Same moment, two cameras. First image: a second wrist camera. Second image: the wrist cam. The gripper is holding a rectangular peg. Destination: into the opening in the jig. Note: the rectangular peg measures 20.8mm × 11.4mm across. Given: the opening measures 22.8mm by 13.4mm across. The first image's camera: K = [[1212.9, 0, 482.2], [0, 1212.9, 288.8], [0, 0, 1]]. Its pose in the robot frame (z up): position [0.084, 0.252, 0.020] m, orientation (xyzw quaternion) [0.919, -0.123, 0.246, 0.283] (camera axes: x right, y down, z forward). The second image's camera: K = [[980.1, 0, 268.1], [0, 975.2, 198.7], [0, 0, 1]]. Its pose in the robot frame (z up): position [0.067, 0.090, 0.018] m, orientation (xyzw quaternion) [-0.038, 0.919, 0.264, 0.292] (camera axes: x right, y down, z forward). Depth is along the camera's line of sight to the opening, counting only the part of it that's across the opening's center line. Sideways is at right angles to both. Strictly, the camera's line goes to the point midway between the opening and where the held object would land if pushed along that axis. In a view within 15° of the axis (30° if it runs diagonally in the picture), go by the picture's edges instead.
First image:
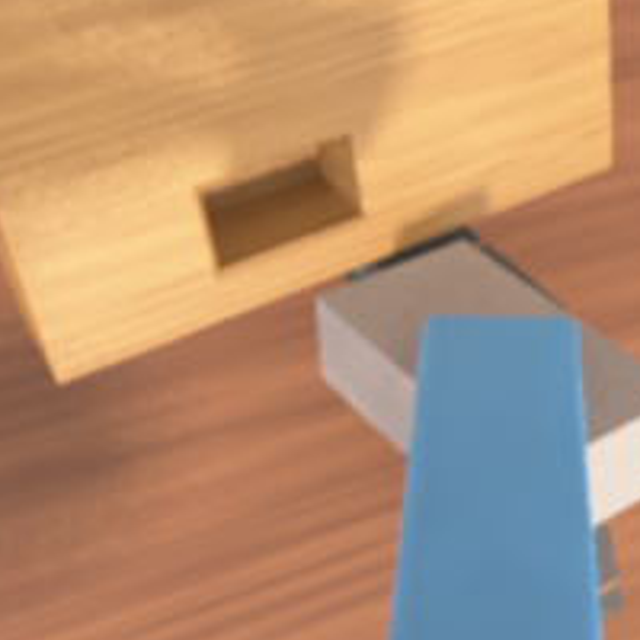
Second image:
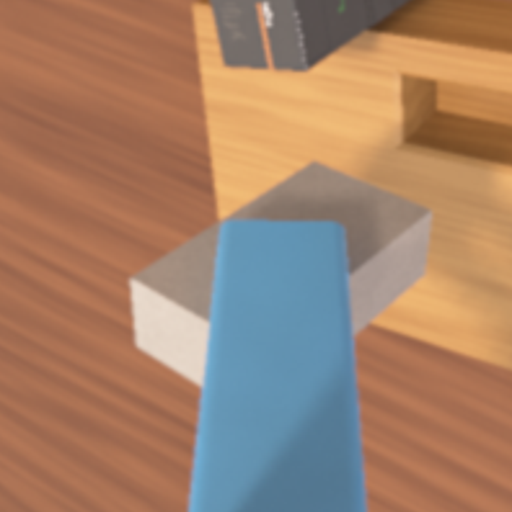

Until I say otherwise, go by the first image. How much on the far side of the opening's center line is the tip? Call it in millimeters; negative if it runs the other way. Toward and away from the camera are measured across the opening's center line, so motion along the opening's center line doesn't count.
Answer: -0.8

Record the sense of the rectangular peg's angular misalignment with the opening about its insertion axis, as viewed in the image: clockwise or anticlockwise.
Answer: clockwise

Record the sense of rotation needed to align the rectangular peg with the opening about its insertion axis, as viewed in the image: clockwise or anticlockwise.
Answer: anticlockwise

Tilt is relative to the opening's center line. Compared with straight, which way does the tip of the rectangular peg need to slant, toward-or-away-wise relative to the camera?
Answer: Away from the camera
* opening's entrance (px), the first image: (288, 204)
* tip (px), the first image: (393, 307)
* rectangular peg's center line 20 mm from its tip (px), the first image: (496, 390)
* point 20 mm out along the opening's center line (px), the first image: (351, 269)
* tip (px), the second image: (368, 216)
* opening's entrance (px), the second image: (458, 123)
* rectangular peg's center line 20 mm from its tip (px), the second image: (283, 280)
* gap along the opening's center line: 31.9 mm
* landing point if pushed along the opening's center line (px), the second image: (459, 128)
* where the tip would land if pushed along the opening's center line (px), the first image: (286, 199)
